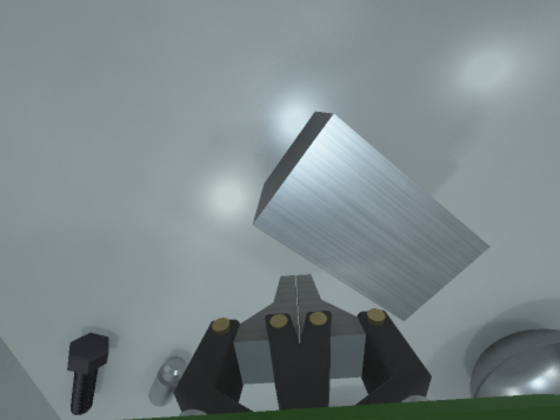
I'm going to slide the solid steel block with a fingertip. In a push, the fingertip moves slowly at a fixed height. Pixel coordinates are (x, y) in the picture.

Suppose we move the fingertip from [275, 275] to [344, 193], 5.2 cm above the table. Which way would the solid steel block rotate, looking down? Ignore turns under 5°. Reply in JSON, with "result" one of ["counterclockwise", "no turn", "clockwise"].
{"result": "clockwise"}
